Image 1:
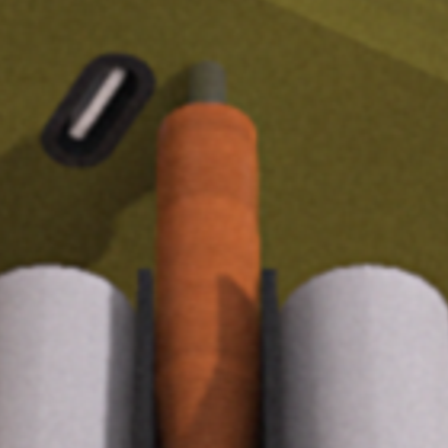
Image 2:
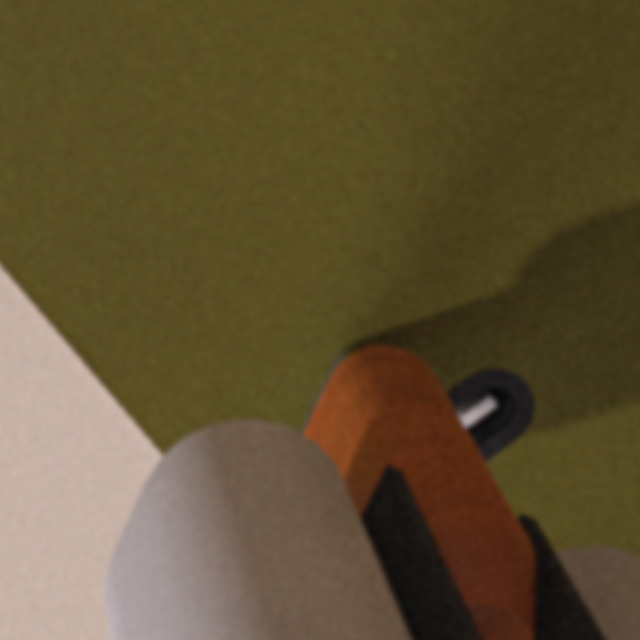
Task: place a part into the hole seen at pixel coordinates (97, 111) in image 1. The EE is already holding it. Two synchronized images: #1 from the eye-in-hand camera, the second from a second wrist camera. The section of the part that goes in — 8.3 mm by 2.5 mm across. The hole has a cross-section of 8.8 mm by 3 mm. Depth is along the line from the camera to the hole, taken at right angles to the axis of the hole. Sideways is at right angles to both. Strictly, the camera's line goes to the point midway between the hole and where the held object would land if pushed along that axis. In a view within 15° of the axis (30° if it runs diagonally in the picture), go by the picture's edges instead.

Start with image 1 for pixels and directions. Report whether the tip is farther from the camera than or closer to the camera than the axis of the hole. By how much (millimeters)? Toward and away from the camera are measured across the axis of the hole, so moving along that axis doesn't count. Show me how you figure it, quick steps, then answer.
Image 1: tip at (207, 106), hole at (97, 111)
Image 2: tip at (333, 406), hole at (450, 439)
Let g be the gap along the axis, d the offset away from image 1's camera, and s the offset to the right in image 1
s ≈ 7.4 mm
In image 1 it looks -0.7 mm out along the axis: 0.65 g + 0.76 d - 0.02 s = -0.7
In image 2 it looks -4.9 mm out along the axis: 0.42 g - 0.54 d - 0.73 s = -4.9
Solving: g = 0.1 mm, d = -0.8 mm
=> closer, 0.8 mm

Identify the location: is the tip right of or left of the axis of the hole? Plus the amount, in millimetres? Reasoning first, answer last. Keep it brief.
Tip at (207, 106), hole at (97, 111)
Gap along the axis ≈ 0.2 mm
Pushed straight in, it lands at (207, 104)
Its miss has a component of 109.2 px right
Scale that way ≈ 14.71 px/mm
Offset = 109.2 / 14.71 = 7.4 mm
=> right, 7.4 mm

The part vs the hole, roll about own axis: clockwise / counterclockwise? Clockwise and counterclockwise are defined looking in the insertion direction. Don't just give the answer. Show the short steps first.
Across its tip, its midline runs from (188, 106) to (225, 106)
Matched to the hole, that would run from (190, 99) to (223, 113)
So it's rolled about 29° counterclockwise
=> counterclockwise

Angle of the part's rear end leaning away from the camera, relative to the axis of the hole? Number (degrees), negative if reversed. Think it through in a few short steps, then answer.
If it were straight, the part would be seen about 40° from end-on
It's seen about 40° from end-on
Its rear end leans 40 - 40 = 0°
=> 0

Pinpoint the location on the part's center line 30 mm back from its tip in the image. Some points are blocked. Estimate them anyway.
(207, 429)

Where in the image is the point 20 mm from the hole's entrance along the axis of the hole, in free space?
(88, 317)

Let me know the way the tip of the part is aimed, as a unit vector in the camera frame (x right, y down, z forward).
[0.00, -0.72, 0.70]

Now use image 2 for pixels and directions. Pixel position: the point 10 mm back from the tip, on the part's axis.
(361, 470)

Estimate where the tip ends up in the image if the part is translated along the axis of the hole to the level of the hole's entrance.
(332, 405)

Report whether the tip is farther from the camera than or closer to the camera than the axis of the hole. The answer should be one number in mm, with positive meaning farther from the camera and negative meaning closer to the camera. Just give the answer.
-5.3

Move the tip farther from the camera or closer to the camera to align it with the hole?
farther
